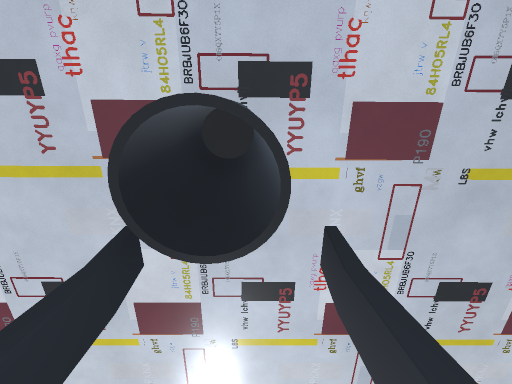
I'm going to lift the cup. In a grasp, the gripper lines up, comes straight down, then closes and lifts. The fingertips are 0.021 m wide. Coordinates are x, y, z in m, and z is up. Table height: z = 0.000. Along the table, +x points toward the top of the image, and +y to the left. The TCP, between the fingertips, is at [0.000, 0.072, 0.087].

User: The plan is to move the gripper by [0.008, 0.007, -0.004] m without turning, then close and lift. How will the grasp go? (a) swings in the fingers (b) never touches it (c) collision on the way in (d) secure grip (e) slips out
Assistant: e

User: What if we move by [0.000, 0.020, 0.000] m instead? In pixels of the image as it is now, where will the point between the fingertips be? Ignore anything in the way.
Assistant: [186, 246]

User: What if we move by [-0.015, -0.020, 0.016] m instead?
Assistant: [278, 299]

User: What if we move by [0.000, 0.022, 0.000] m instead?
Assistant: [183, 246]

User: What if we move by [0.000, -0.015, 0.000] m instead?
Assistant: [264, 246]
